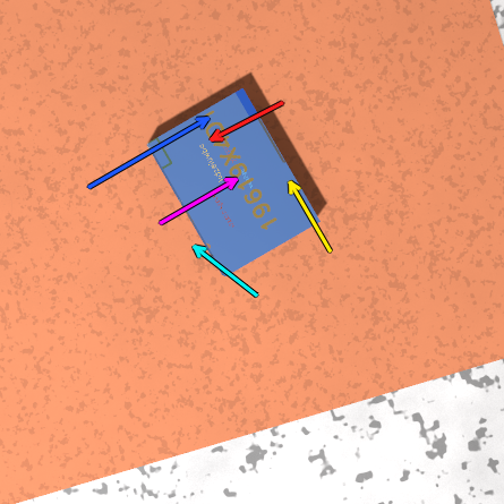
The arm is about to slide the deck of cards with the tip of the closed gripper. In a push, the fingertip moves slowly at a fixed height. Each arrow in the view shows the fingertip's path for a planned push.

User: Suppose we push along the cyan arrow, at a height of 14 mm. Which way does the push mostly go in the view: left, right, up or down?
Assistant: left

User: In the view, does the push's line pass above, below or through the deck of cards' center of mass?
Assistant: Below it

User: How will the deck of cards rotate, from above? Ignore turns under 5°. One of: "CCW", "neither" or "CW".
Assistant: CW
